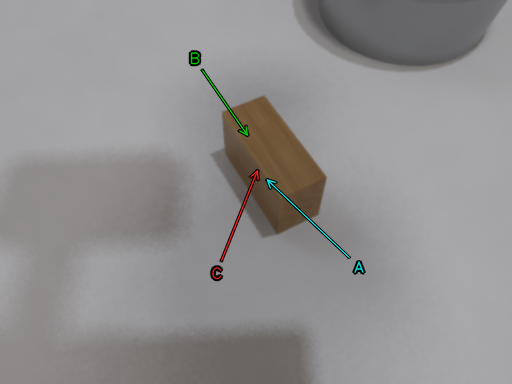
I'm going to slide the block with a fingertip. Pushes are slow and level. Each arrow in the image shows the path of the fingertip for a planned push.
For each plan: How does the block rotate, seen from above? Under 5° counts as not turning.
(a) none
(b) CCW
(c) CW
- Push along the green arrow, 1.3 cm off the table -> a
